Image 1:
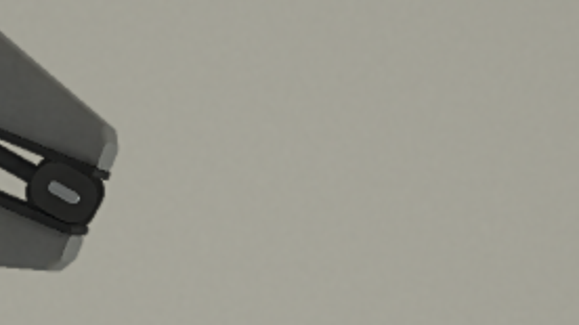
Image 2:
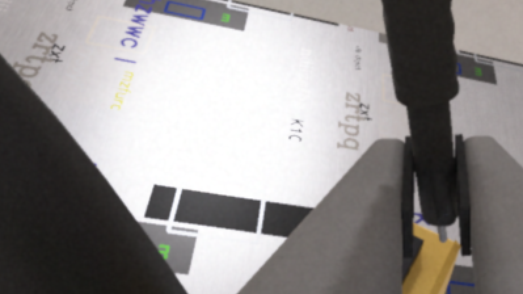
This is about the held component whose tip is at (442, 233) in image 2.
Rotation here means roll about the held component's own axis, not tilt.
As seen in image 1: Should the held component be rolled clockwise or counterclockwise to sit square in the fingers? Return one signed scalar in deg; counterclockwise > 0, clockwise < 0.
+8
